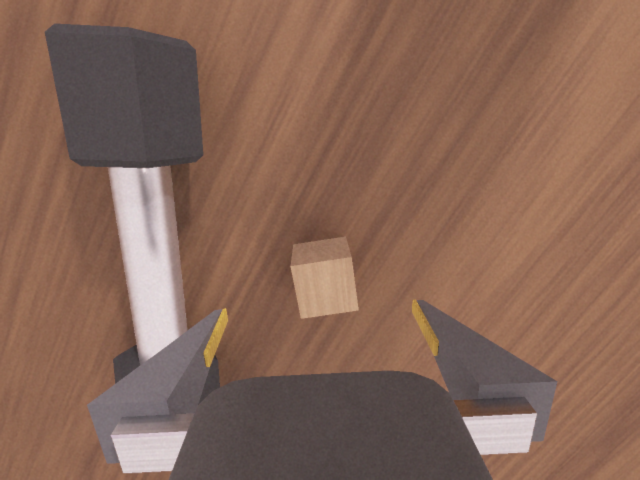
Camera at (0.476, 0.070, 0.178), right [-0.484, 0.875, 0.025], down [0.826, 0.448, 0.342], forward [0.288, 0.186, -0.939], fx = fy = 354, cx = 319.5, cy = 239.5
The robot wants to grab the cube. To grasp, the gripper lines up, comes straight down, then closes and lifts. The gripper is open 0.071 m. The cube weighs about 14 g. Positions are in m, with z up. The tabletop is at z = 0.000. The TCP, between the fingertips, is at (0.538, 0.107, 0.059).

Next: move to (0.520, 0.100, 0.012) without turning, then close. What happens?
The fingers miss it, and close on air.

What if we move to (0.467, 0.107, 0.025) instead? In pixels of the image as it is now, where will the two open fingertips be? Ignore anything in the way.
(314, 141) and (483, 133)

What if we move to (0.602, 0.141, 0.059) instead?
(238, 454) and (393, 446)
